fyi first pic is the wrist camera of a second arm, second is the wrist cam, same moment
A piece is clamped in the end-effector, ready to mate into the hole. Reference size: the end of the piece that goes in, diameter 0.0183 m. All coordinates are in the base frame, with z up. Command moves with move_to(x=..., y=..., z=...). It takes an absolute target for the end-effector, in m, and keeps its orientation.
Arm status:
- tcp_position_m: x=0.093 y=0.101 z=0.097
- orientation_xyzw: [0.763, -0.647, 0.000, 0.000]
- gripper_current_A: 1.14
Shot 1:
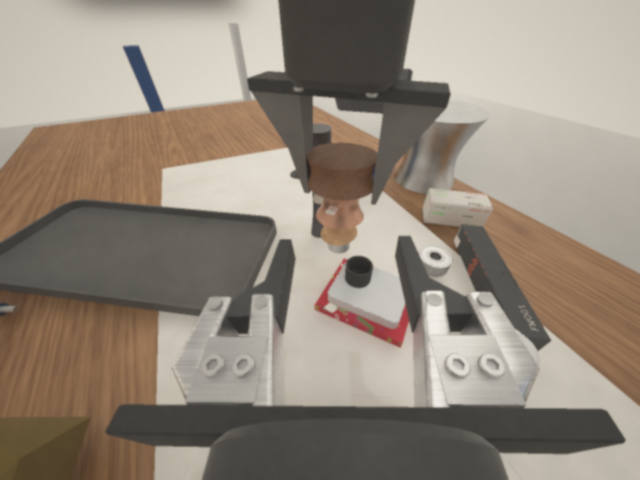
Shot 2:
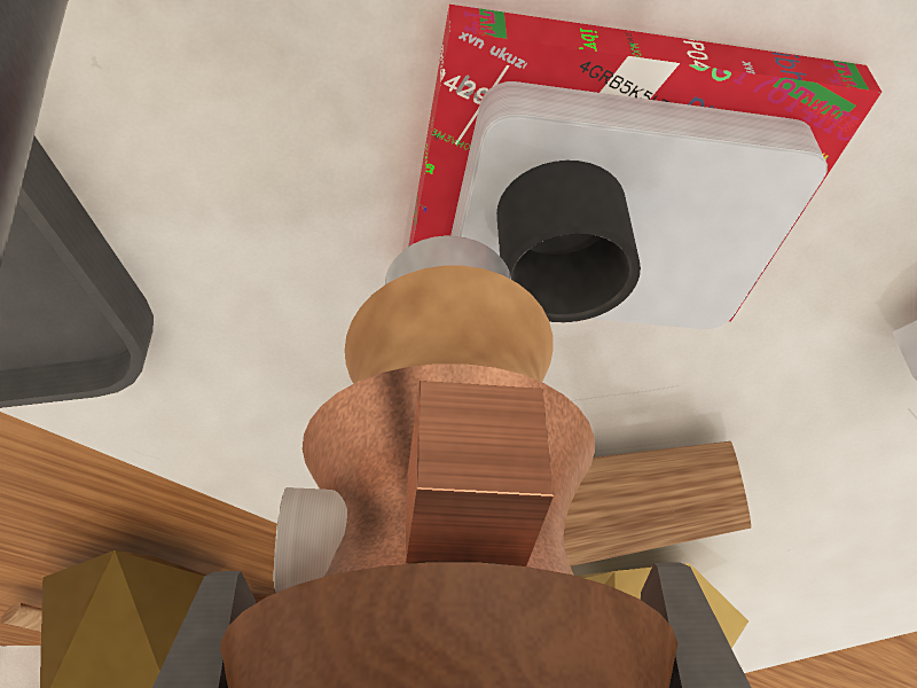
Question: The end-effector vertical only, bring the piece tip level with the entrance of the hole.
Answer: move_to(x=0.093, y=0.101, z=0.089)

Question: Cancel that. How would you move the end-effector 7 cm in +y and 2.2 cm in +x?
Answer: move_to(x=0.115, y=0.171, z=0.097)

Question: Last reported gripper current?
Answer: 1.14 A
